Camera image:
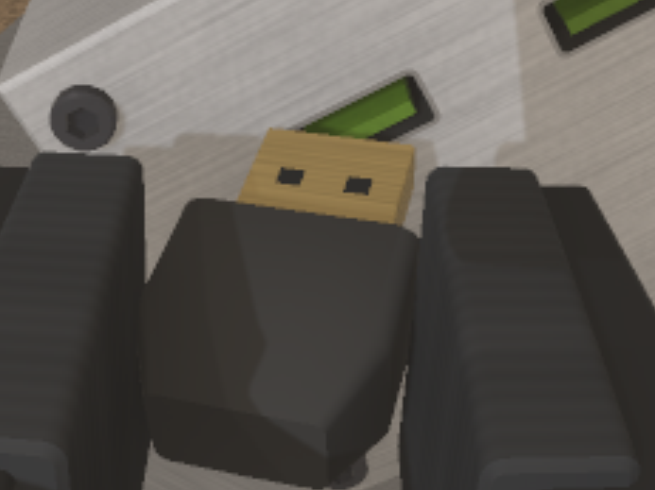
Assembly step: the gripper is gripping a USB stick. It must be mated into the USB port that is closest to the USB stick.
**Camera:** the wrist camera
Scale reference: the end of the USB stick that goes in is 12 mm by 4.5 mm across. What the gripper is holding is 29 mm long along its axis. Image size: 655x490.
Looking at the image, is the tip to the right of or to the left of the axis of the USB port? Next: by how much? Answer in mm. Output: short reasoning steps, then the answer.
Tip at [341, 156], USB port at [357, 128]
Gap along the axis ≈ 2.8 mm
Pushed straight in, it lands at [339, 139]
Its miss has a component of 19.5 px to the left
Scale that way ≈ 12.16 px/mm
Offset = 19.5 / 12.16 = 1.6 mm
So: 1.6 mm left

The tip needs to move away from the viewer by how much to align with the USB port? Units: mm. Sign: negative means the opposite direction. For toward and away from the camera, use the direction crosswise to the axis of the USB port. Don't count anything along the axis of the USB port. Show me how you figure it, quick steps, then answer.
Tip at [341, 156], USB port at [357, 128]
Gap along the axis ≈ 2.8 mm
Pushed straight in, it lands at [339, 139]
Its miss has a component of 7.5 px away from the viewer
Scale that way ≈ 10.54 px/mm
Offset = 7.5 / 10.54 = 0.7 mm
So: -0.7

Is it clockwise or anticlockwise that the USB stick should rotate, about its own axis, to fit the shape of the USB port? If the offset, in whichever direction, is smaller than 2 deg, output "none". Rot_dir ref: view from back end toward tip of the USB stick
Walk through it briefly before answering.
Across its tip, its midline runs from [270, 147] to [415, 165]
Matched to the USB port, that would run from [279, 172] to [407, 138]
So it's rolled about 27° clockwise
So: Anticlockwise

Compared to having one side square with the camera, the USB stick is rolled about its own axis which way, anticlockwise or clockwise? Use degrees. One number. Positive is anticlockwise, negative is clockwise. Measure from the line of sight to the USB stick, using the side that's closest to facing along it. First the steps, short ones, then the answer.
Across its tip, its midline runs from [270, 147] to [415, 165]
Square to the camera, that would run from [271, 131] to [412, 181]
So it's rolled about 16° anticlockwise
So: 16

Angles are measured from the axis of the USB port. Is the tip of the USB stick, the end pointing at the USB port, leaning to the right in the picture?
Yes

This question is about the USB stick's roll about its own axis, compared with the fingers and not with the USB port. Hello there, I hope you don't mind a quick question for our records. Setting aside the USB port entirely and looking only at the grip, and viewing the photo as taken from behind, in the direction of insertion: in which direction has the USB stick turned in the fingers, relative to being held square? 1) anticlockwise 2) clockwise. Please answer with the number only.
1

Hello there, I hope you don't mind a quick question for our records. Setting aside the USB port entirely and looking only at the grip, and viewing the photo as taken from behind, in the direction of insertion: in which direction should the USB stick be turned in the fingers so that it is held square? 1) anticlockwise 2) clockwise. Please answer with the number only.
2

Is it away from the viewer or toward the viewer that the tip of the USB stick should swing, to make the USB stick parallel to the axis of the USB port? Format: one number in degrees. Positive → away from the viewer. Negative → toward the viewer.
7
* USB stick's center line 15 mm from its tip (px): [293, 288]
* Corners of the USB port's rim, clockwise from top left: [277, 139], [411, 72], [436, 118], [304, 182]
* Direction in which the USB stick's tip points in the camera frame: [0.28, -0.55, 0.78]
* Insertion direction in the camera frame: [-0.01, -0.41, 0.91]
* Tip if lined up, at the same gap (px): [360, 145]
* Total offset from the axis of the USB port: 1.8 mm
